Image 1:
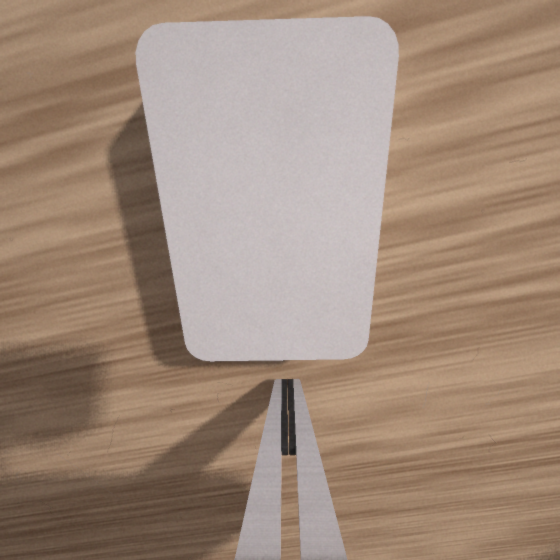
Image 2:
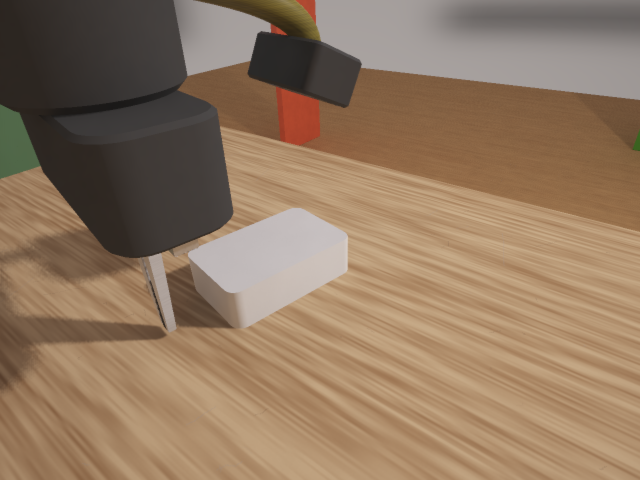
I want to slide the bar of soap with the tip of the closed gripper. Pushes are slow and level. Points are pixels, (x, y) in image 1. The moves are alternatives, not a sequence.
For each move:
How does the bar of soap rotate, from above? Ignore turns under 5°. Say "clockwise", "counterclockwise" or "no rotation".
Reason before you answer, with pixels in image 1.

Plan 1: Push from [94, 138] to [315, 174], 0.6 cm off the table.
Center of mass: [273, 214]
Looking along the push, its line passes 1.1 cm left of the center of mass.
Pushing on the left turns it clockwise.
Answer: clockwise

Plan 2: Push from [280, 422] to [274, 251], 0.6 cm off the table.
Center of mass: [273, 214]
The line of the push goes through the center of mass.
That leaves almost no lever to turn it.
Answer: no rotation

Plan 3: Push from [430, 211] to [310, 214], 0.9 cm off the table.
Center of mass: [273, 214]
Looking along the push, its line passes 0.1 cm left of the center of mass.
That leaves almost no lever to turn it.
Answer: no rotation

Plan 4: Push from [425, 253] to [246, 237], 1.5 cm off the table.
Center of mass: [273, 214]
Looking along the push, its line passes 0.7 cm left of the center of mass.
Pushing on the left turns it clockwise.
Answer: clockwise

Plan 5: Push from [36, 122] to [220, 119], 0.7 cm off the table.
Center of mass: [273, 214]
Looking along the push, its line passes 2.4 cm left of the center of mass.
Pushing on the left turns it clockwise.
Answer: clockwise

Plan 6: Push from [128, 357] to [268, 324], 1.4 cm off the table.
Center of mass: [273, 214]
Looking along the push, its line passes 3.3 cm right of the center of mass.
Pushing on the right turns it counterclockwise.
Answer: counterclockwise

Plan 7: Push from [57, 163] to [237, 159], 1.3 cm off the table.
Center of mass: [273, 214]
Looking along the push, its line passes 1.5 cm left of the center of mass.
Pushing on the left turns it clockwise.
Answer: clockwise

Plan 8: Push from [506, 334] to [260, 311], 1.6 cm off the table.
Center of mass: [273, 214]
Looking along the push, its line passes 2.9 cm left of the center of mass.
Pushing on the left turns it clockwise.
Answer: clockwise
